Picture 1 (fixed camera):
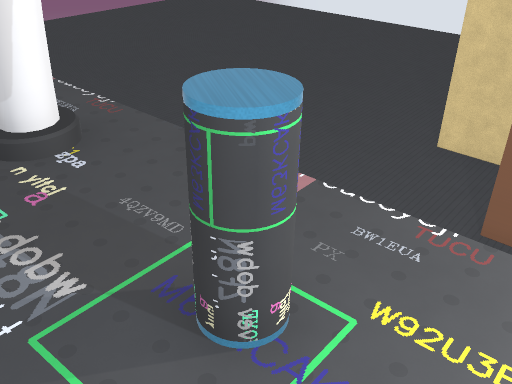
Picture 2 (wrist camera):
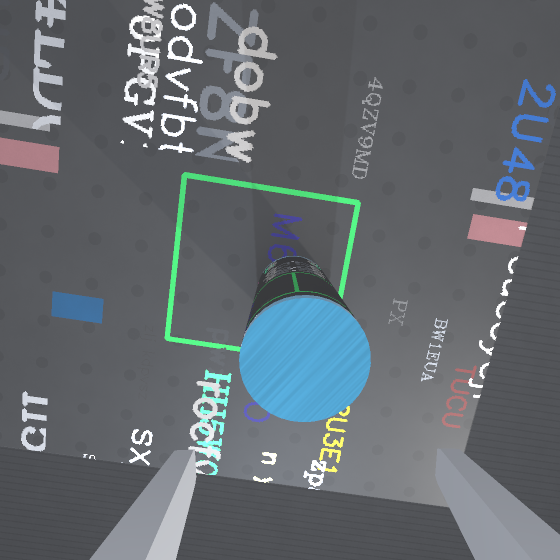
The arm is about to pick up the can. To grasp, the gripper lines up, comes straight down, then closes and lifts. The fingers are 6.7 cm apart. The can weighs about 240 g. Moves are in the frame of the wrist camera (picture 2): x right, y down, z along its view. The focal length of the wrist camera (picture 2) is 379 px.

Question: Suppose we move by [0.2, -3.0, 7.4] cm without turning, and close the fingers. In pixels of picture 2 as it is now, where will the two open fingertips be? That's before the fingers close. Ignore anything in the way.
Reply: [233, 325] and [375, 324]

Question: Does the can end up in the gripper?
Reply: Yes
